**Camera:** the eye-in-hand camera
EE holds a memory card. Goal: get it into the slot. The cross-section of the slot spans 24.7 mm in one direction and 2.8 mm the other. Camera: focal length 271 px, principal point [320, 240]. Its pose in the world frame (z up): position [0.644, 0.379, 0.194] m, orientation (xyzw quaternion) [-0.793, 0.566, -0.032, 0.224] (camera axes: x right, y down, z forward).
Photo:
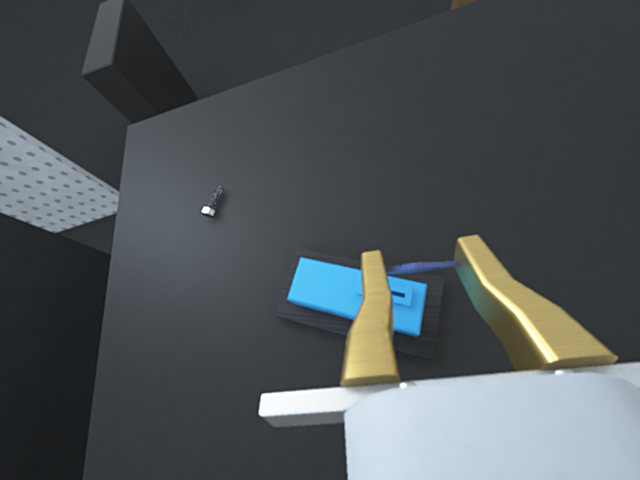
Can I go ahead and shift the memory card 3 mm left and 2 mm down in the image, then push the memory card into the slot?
No. Tilt the memory card's upper end 32 degrees left and 11 degrees up in the image, pivoting on its leading end. Turn it 21 degrees clockwise, as seen from its upper end. Then make that move, and guide it straight in.
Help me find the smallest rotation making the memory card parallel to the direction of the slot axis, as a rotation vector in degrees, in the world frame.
[-34, -1, 0]
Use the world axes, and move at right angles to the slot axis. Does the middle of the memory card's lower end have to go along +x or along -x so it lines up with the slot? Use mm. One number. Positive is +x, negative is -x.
-2
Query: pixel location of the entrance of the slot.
[384, 290]
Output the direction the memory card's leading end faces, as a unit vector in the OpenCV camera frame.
[-0.35, 0.19, 0.92]
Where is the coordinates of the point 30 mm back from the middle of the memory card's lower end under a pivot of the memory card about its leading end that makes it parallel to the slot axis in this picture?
[392, 249]
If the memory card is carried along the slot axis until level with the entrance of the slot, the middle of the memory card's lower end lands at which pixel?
[388, 288]
